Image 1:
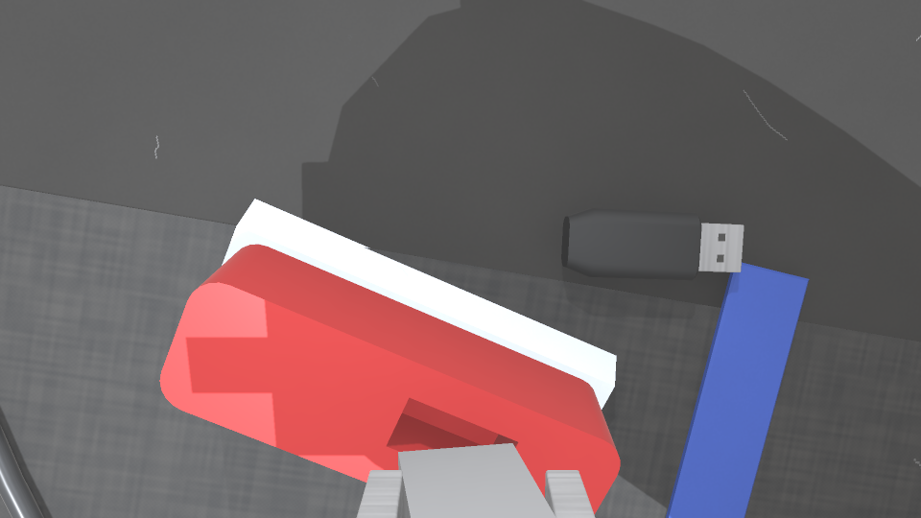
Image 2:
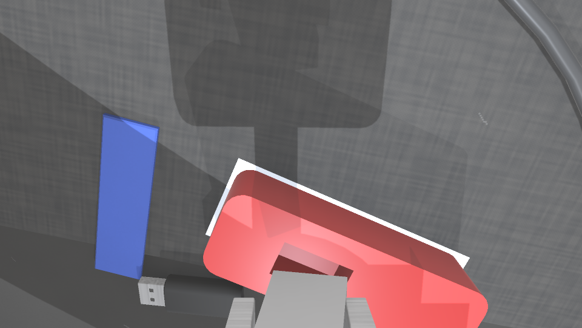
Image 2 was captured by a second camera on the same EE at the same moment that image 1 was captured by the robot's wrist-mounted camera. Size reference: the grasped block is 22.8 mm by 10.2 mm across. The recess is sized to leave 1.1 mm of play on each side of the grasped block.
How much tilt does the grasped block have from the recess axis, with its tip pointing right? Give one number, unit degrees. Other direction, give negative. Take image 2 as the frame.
10
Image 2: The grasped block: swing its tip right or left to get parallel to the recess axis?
left
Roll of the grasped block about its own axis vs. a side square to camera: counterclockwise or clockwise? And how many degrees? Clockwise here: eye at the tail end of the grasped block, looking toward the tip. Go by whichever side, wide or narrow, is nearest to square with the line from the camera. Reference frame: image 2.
counterclockwise, 9 degrees
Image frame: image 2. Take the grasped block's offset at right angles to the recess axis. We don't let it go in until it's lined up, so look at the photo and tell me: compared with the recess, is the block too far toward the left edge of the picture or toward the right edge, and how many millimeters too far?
Toward the left edge, 0.8 mm
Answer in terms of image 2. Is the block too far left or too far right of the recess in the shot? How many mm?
Left, 0.8 mm
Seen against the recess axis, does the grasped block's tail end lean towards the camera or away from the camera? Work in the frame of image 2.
away
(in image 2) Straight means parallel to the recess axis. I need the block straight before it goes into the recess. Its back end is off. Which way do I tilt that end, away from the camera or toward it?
Toward the camera.
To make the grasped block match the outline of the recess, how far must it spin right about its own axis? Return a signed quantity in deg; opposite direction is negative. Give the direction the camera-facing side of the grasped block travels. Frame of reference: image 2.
24
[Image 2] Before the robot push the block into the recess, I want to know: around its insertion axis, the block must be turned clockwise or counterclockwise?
Clockwise
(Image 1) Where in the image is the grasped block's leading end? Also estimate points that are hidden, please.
(455, 470)
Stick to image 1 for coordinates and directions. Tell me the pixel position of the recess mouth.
(452, 444)
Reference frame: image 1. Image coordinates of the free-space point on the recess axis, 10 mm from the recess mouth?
(451, 470)
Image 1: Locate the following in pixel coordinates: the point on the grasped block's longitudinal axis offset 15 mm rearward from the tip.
(469, 507)
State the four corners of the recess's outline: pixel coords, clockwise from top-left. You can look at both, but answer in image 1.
(409, 397), (518, 442), (493, 489), (386, 446)
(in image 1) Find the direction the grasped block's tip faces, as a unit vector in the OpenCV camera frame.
[-0.16, -0.15, 0.97]
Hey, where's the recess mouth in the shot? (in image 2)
(311, 272)
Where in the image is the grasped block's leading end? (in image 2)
(310, 286)
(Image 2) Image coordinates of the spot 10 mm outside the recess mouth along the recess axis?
(313, 287)
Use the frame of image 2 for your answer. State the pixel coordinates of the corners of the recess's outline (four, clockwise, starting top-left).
(284, 242), (353, 270), (337, 301), (269, 273)
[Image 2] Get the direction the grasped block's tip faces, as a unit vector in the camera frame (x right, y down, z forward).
[0.16, -0.38, 0.91]
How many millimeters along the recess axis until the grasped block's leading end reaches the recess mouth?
9.5 mm
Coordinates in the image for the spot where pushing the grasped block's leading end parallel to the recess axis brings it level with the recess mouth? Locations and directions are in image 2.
(308, 271)
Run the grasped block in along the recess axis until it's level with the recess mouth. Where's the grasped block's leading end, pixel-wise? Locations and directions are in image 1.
(456, 445)
